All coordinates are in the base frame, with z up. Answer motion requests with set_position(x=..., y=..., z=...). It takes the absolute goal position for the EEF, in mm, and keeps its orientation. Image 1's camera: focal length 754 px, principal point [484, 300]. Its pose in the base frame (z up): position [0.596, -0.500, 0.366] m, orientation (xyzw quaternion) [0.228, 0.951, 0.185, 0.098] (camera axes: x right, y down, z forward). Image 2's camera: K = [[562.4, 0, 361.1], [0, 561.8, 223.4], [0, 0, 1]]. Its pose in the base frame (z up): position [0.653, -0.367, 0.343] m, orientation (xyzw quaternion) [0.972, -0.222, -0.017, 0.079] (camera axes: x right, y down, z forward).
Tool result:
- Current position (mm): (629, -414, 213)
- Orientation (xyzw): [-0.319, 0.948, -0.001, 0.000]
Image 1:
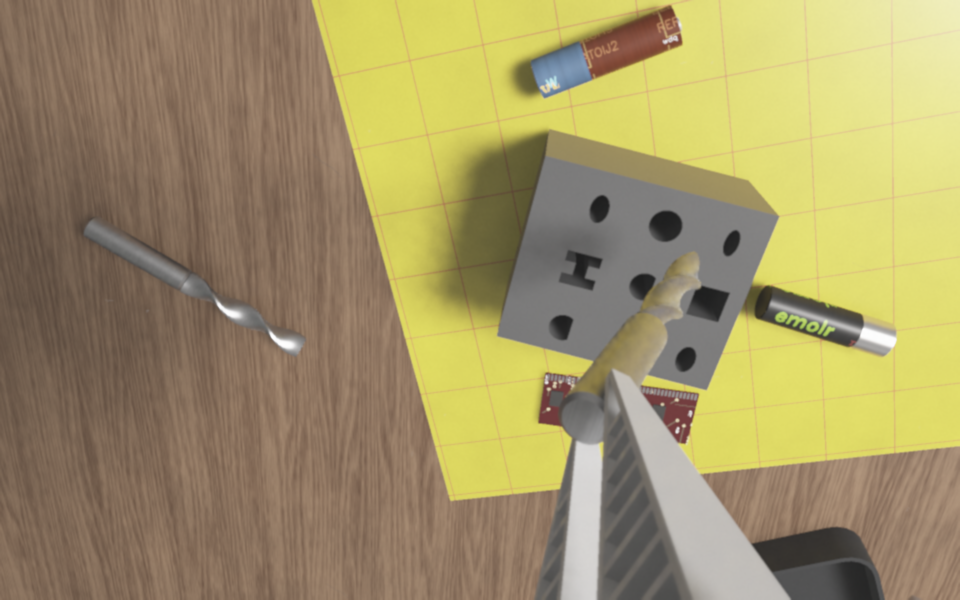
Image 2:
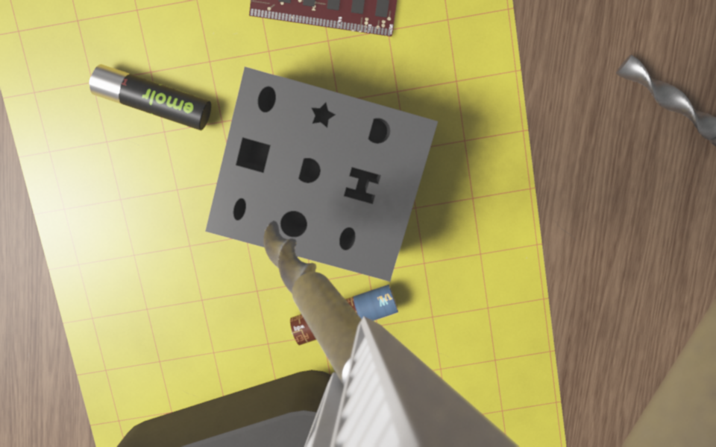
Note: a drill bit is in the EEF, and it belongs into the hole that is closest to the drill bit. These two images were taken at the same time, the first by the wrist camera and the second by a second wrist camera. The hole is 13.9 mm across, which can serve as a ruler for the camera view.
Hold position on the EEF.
set_position(x=629, y=-414, z=213)
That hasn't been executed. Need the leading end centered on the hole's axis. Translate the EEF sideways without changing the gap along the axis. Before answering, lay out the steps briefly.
Now at (629, -414, 213)
Move by (3, -4, 0)
x: 629 + 3 = 632
y: -414 - 4 = -418
z: 213 + 0 = 213
Answer: set_position(x=632, y=-418, z=213)
